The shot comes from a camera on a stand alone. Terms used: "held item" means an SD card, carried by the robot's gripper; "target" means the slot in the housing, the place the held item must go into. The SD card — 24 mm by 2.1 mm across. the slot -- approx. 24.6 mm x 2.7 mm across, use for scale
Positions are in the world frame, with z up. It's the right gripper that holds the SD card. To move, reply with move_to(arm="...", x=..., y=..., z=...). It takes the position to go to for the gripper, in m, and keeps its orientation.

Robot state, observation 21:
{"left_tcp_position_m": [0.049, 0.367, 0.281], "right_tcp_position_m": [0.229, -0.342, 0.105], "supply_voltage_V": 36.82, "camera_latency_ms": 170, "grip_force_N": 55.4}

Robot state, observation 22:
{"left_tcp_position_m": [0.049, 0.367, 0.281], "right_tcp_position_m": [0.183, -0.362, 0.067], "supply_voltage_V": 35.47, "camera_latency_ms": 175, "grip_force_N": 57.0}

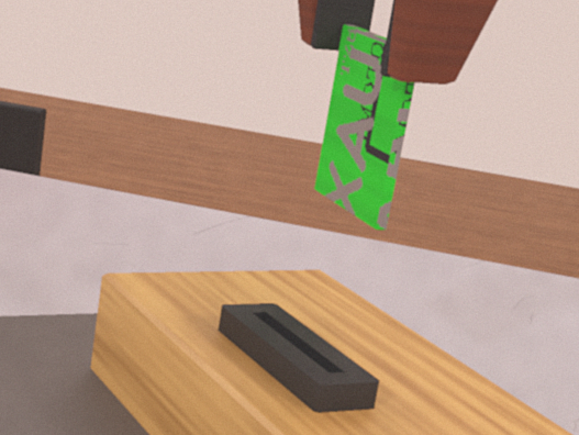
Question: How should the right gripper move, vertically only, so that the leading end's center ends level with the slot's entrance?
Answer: move_to(arm="right", x=0.183, y=-0.362, z=0.055)
